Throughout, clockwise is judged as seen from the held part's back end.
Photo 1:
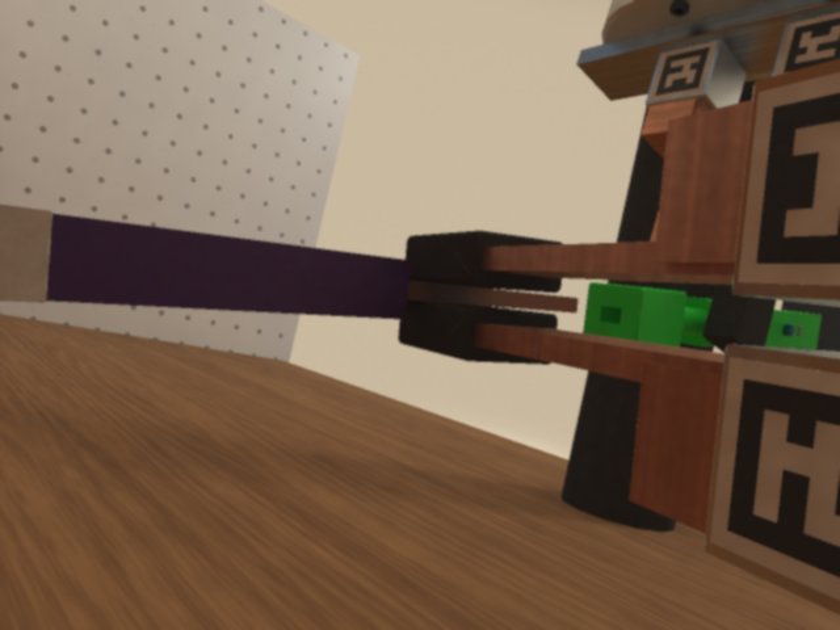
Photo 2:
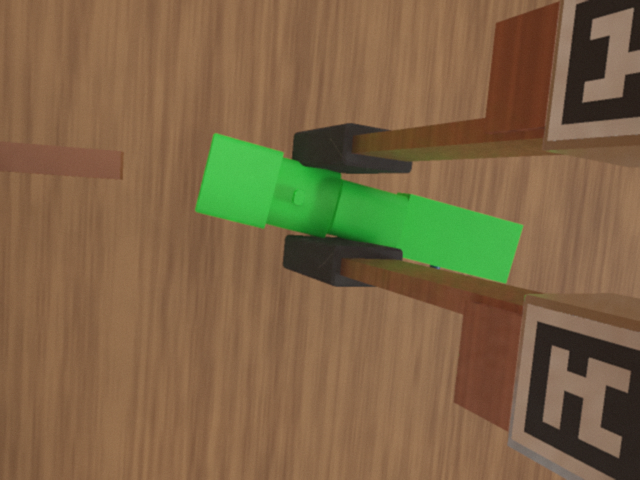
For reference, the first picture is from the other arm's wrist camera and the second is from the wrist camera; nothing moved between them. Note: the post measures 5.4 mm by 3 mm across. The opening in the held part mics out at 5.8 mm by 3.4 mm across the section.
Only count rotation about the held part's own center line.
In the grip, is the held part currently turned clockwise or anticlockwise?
anticlockwise
